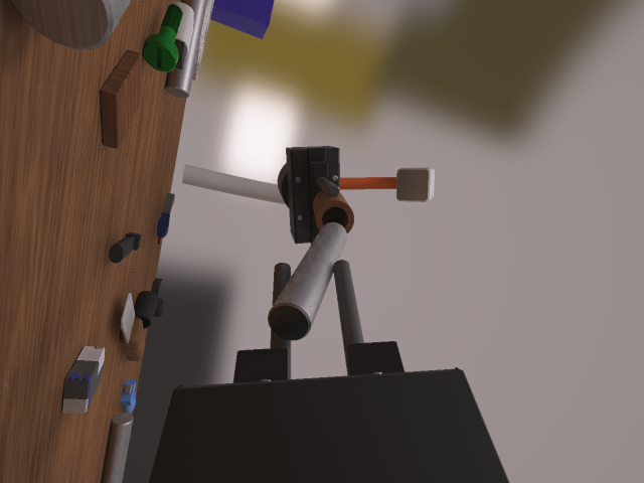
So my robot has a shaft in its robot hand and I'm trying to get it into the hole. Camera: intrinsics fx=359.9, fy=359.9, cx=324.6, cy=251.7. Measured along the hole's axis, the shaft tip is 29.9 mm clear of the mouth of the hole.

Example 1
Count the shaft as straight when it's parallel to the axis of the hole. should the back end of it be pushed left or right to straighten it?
right

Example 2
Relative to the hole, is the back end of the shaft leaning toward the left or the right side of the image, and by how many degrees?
Toward the left side, 15.8 degrees
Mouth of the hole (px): (335, 219)
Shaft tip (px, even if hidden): (333, 235)
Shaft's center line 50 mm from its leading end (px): (315, 270)
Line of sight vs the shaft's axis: 22.6 degrees
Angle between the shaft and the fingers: 22.8 degrees
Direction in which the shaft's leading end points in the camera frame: [0.20, -0.39, 0.90]
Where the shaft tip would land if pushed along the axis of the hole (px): (329, 222)
